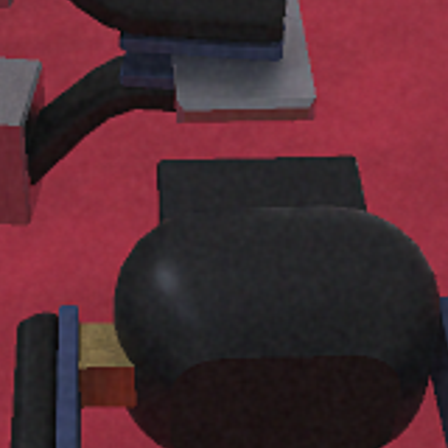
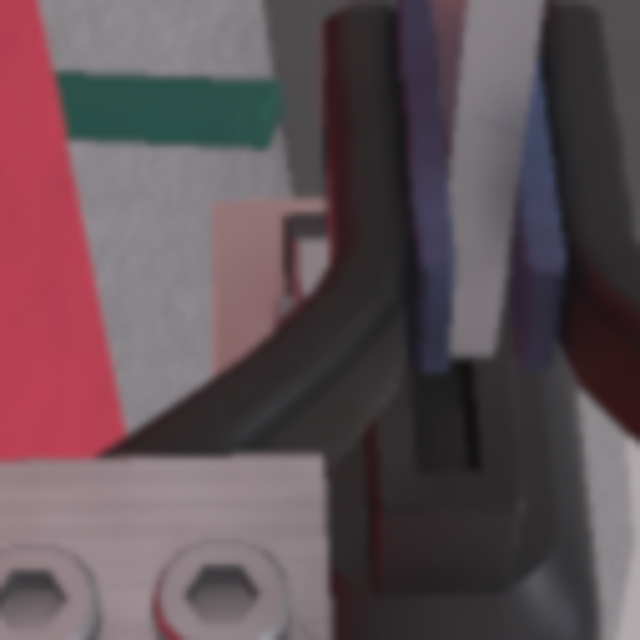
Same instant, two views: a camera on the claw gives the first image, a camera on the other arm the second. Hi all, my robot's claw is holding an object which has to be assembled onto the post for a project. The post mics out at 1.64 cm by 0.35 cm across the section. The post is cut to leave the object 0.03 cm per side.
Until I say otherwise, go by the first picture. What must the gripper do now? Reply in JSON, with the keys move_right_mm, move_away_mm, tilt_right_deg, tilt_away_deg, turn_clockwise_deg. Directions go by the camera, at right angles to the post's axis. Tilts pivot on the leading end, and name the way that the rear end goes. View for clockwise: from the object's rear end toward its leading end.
{"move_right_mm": 0.0, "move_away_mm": 0.0, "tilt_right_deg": 0, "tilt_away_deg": 0, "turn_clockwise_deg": 0}
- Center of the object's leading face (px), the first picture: (255, 187)
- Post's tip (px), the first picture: (246, 114)
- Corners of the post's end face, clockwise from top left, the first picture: (184, 110), (309, 107), (308, 119), (184, 122)
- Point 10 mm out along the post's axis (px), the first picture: (253, 169)
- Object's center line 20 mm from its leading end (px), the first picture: (271, 315)
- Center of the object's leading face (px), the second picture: (440, 345)
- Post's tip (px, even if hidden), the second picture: (452, 235)
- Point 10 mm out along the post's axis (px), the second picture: (443, 320)
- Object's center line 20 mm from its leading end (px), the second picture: (425, 488)
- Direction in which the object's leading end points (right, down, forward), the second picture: [0.02, -0.64, -0.77]
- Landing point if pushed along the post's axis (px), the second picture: (452, 235)
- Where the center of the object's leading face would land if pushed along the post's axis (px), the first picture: (246, 114)
